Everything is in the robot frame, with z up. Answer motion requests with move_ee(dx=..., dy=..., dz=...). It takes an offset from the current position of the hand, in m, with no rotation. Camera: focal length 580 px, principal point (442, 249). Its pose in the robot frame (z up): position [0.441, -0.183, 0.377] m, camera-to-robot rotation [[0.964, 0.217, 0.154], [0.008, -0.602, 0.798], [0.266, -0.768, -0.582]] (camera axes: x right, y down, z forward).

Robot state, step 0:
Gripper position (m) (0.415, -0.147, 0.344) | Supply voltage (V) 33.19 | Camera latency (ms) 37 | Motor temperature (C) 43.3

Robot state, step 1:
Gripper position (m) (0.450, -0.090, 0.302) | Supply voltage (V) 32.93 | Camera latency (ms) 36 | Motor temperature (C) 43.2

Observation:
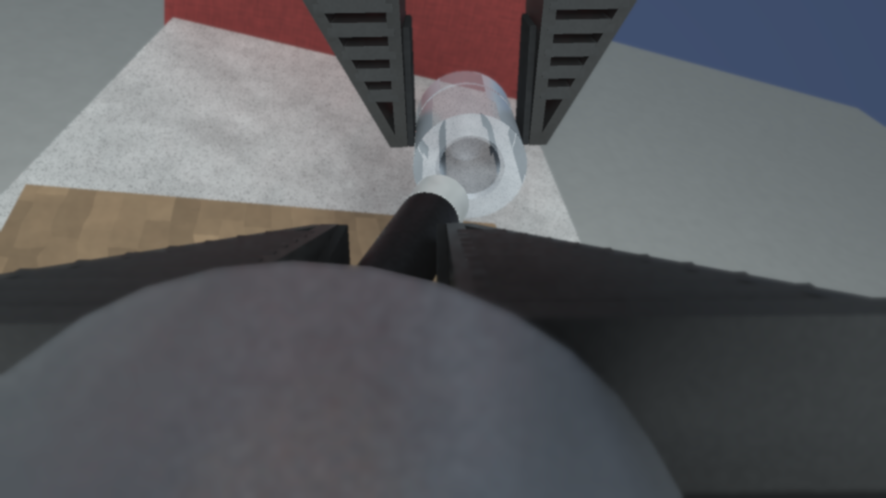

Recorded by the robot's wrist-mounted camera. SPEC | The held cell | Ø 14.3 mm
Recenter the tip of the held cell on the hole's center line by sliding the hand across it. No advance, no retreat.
move_ee(dx=0.009, dy=0.000, dz=0.000)
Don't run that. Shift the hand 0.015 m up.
move_ee(dx=0.000, dy=0.000, dz=0.015)
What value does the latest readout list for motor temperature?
43.2 C
